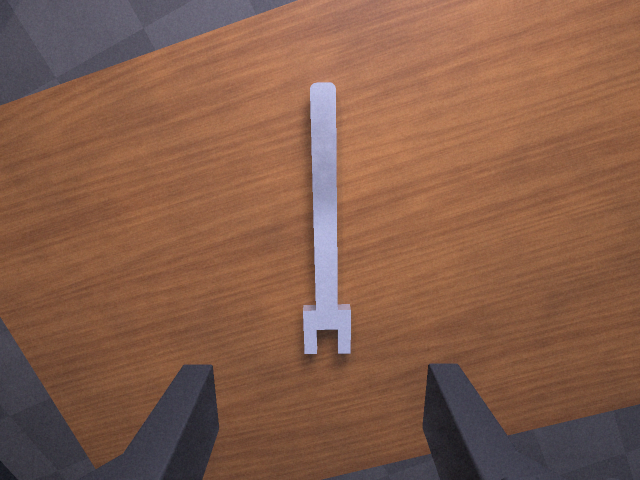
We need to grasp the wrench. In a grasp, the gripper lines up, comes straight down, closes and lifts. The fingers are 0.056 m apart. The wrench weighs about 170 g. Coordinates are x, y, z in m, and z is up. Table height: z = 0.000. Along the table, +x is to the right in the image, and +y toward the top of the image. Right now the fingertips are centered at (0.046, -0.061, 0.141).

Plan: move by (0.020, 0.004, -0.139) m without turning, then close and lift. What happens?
It's held firmly, and lifts cleanly.
